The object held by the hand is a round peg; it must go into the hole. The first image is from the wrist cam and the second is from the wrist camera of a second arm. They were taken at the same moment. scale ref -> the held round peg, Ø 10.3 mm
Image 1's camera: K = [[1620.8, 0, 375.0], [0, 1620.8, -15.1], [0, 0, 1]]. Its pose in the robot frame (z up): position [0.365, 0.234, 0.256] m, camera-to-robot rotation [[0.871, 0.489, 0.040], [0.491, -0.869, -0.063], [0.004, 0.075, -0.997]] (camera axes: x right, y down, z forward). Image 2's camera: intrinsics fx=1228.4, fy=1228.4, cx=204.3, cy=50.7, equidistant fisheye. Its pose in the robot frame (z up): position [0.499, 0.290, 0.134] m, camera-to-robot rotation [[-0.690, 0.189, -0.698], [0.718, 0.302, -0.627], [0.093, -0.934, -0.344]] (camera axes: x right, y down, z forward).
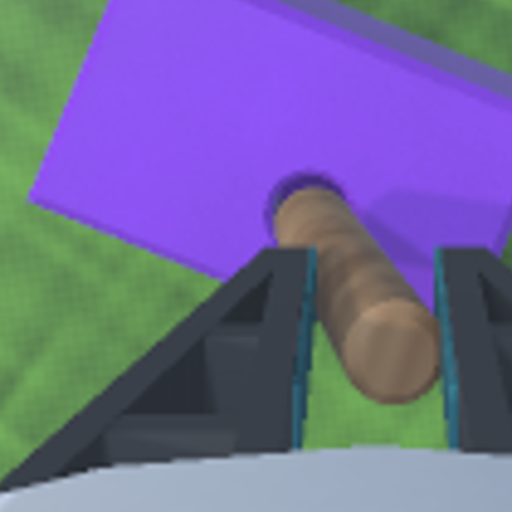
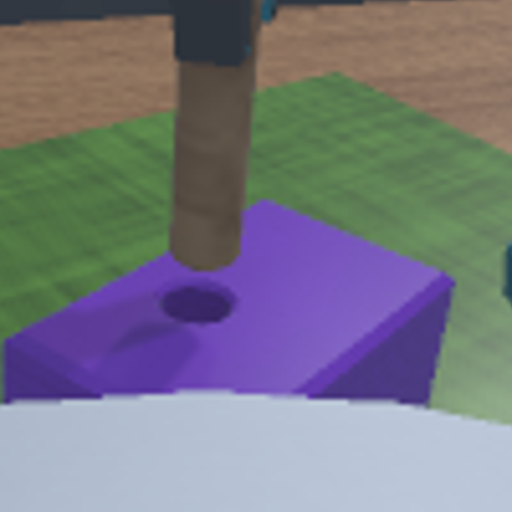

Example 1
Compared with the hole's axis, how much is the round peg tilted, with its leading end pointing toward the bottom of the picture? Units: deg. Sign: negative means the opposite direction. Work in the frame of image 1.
0
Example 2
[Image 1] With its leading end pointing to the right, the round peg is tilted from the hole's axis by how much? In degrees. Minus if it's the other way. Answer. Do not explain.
-10
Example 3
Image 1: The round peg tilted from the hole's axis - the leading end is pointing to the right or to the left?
left
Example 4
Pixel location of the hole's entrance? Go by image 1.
(310, 215)
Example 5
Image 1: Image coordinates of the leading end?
(312, 224)
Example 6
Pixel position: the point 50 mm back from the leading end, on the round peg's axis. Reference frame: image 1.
(380, 328)
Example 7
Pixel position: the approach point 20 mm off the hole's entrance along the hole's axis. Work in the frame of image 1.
(305, 250)
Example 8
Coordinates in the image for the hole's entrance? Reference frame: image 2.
(195, 300)
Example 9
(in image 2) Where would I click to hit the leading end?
(204, 255)
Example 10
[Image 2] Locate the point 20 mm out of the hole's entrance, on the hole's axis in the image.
(208, 180)
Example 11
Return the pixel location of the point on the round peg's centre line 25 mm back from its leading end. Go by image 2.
(214, 110)
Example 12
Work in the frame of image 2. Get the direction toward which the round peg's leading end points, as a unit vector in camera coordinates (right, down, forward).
[-0.05, 0.87, 0.50]
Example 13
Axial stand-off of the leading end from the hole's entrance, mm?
8.2 mm
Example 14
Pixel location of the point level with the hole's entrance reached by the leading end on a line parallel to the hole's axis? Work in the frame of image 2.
(199, 302)
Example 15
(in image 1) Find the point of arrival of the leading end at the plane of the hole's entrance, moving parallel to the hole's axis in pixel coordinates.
(314, 210)
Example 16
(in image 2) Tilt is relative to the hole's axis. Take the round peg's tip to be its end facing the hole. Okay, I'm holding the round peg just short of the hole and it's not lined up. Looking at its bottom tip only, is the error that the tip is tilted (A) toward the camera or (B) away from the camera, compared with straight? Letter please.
B
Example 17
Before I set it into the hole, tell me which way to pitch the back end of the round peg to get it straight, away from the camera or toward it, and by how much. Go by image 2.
Away from the camera by 10°
